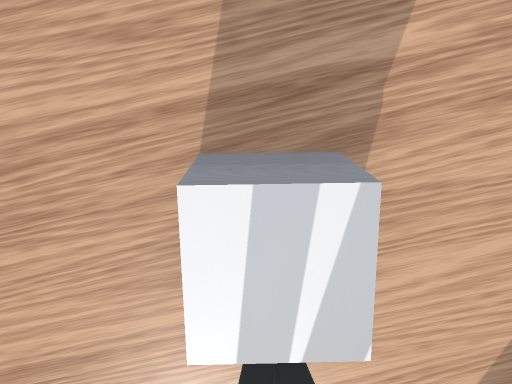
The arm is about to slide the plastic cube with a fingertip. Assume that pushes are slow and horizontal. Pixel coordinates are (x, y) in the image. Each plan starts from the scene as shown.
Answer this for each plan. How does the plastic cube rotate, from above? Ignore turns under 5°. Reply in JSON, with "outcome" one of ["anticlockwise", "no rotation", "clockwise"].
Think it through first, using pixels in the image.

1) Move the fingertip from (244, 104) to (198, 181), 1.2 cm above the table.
Center of mass: (273, 243)
Looking along the push, its line passes 2.6 cm right of the center of mass.
Pushing on the right turns it counterclockwise.
Answer: {"outcome": "anticlockwise"}

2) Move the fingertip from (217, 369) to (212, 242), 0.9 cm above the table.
Center of mass: (273, 243)
Looking along the push, its line passes 1.8 cm left of the center of mass.
Pushing on the left turns it clockwise.
Answer: {"outcome": "clockwise"}

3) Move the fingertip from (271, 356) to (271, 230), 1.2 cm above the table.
Center of mass: (273, 243)
The line of the push goes through the center of mass.
That leaves almost no lever to turn it.
Answer: {"outcome": "no rotation"}
